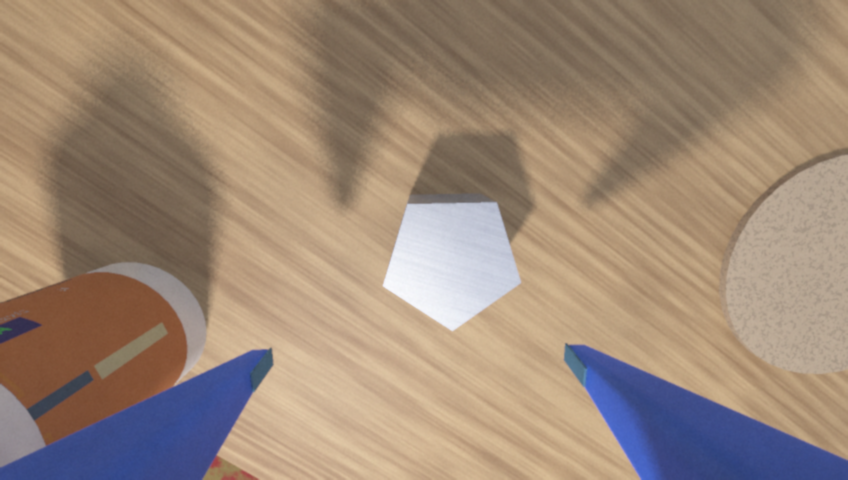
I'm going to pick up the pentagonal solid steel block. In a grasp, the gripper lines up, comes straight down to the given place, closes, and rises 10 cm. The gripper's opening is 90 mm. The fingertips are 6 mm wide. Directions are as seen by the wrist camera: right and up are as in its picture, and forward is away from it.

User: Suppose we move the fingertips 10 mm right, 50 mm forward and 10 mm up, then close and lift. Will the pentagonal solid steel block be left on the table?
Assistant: Yes.

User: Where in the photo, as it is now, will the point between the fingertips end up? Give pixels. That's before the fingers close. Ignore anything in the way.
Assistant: (444, 296)
